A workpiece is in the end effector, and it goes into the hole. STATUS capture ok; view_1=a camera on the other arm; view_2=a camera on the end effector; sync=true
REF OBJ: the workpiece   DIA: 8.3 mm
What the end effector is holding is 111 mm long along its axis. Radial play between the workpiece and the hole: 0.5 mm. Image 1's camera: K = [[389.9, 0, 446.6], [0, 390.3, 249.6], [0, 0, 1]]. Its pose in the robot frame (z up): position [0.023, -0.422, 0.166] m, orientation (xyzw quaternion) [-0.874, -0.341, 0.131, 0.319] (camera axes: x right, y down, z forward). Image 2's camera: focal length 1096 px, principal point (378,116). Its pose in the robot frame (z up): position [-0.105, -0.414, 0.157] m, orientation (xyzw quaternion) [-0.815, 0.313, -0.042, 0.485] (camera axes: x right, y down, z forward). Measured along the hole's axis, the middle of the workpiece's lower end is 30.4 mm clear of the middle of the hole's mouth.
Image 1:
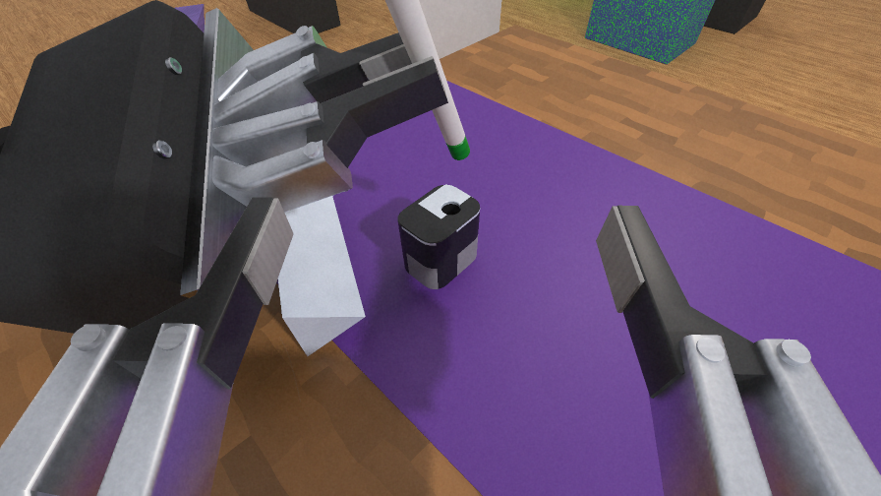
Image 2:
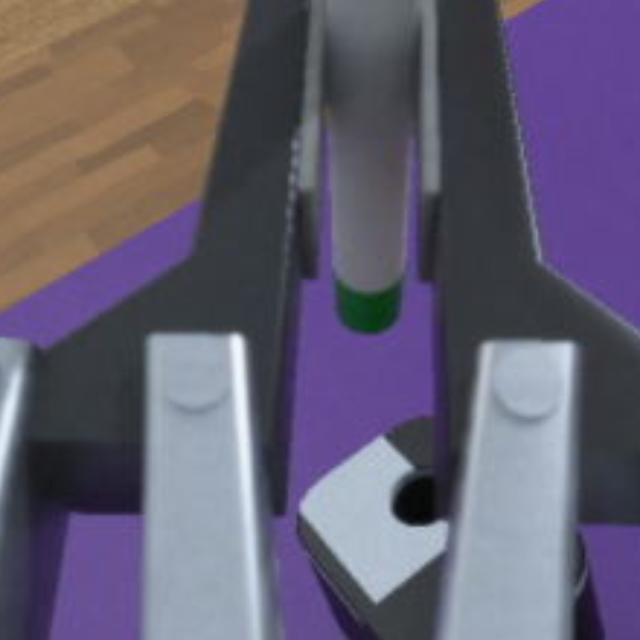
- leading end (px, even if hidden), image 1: (461,153)
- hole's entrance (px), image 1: (450,207)
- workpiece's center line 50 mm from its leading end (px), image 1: (424,57)
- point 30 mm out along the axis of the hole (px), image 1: (450,155)
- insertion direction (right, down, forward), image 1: [0.01, 0.65, 0.76]
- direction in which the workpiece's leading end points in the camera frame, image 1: [0.26, 0.37, 0.89]
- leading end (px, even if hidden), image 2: (368,308)
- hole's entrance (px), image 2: (422,495)
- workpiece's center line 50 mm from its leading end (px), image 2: (373,26)
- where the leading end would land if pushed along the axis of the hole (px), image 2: (421,468)
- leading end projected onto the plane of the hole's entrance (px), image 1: (460,206)

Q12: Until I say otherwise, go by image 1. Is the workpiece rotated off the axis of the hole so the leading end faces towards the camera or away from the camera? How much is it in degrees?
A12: away, 18°

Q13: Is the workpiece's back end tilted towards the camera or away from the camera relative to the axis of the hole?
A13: towards

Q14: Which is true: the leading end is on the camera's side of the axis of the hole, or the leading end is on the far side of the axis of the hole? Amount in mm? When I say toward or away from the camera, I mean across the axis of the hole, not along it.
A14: far side, 1 mm

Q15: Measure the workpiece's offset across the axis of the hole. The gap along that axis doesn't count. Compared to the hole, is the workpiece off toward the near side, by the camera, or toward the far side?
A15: Toward the far side, 1 mm.

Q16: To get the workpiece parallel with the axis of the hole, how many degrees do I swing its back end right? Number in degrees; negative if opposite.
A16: 14

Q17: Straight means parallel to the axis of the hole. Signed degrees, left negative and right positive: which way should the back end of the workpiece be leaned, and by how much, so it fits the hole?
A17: +14°

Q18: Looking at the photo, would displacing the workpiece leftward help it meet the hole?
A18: Yes
